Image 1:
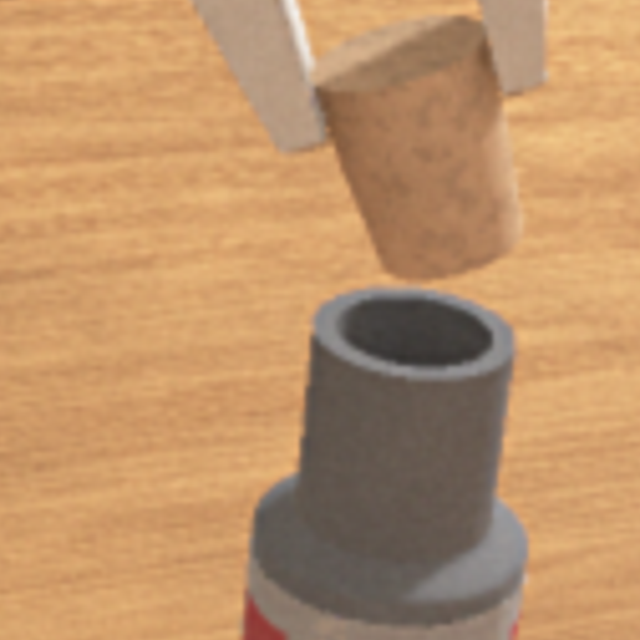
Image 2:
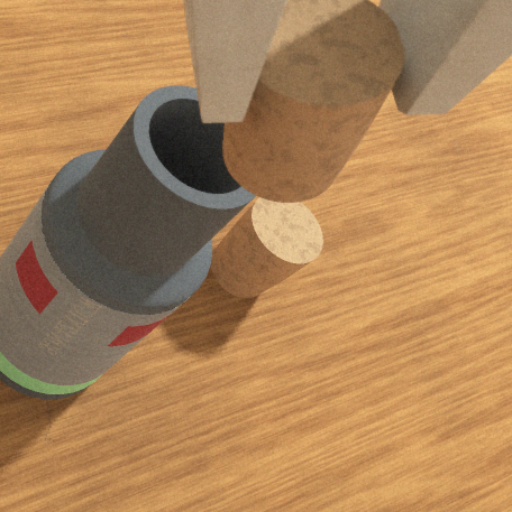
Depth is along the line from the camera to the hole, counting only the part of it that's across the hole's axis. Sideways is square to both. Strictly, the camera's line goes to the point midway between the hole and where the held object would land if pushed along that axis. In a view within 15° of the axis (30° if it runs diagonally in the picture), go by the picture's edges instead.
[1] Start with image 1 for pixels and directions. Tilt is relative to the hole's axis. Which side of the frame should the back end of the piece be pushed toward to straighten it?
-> Right

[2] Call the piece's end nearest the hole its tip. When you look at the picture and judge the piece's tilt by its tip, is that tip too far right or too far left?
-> The tip is too far right.

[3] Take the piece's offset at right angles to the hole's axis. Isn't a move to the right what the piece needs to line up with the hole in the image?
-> No

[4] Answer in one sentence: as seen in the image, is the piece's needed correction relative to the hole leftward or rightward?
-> Its needed correction is leftward.

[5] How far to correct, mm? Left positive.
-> 3.5 mm

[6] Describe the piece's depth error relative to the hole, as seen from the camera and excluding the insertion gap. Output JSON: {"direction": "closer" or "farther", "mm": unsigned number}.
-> {"direction": "closer", "mm": 14.3}

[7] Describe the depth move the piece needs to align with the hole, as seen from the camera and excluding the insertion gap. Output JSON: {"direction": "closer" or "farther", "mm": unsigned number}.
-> {"direction": "farther", "mm": 14.3}

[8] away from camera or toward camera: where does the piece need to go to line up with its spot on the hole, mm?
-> away from camera, 14.3 mm

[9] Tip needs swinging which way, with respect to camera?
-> Toward the camera.

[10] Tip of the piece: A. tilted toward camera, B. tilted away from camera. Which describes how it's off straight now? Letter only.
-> B
